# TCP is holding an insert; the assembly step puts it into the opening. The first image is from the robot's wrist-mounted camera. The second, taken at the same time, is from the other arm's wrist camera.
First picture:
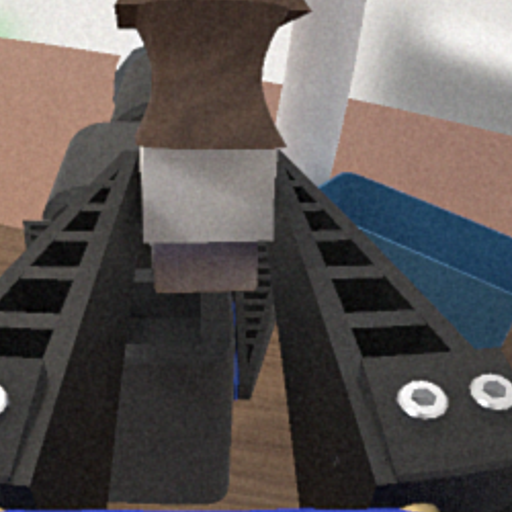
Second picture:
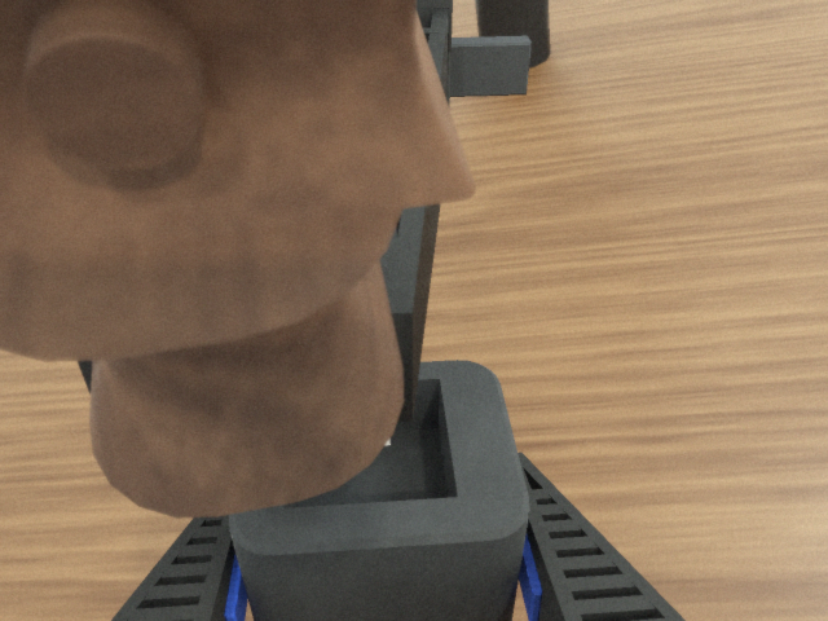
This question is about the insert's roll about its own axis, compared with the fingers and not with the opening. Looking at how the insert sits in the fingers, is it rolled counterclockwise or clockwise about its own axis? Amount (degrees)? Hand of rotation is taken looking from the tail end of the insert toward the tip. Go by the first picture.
7 degrees counterclockwise
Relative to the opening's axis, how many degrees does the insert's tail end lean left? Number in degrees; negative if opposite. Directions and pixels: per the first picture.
-2
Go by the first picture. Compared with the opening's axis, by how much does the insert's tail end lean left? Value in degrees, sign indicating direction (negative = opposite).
-2
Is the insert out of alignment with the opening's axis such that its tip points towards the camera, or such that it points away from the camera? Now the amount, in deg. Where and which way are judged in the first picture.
18 degrees towards
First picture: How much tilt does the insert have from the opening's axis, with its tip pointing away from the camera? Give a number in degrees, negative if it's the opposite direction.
-18
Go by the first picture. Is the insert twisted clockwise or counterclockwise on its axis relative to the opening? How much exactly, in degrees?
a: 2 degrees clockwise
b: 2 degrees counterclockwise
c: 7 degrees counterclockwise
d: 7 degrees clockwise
c
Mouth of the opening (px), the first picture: [150, 310]
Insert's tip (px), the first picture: [200, 278]
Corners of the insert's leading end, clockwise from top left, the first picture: [153, 266], [236, 264], [253, 290], [157, 293]
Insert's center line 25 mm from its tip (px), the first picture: [201, 175]
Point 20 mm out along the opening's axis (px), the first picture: [145, 244]
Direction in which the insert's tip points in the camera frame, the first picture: [-0.01, 0.99, 0.14]
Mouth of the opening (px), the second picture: [369, 437]
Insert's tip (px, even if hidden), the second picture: [282, 397]
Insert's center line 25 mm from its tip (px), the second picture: [253, 304]
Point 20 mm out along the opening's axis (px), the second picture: [363, 343]
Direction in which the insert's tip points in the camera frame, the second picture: [-0.01, 0.56, 0.83]
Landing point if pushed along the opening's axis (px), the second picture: [290, 442]
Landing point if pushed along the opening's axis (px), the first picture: [200, 310]
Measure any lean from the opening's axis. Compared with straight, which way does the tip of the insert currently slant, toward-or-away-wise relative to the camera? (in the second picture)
Away from the camera
